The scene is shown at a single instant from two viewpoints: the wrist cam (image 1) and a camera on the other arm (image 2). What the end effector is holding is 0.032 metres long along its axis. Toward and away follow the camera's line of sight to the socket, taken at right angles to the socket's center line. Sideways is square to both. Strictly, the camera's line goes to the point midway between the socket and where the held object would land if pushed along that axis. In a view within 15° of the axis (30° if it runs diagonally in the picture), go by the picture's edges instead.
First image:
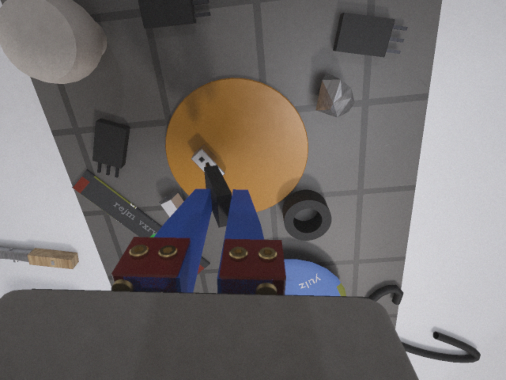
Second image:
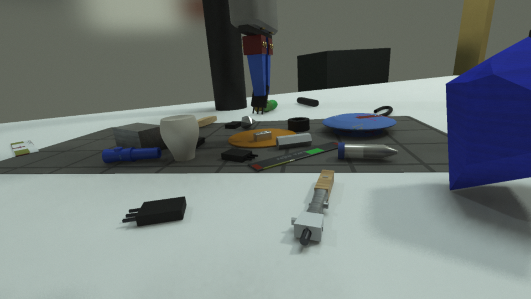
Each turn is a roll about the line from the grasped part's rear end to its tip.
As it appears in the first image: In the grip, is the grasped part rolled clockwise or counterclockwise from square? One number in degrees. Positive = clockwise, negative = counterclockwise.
-1
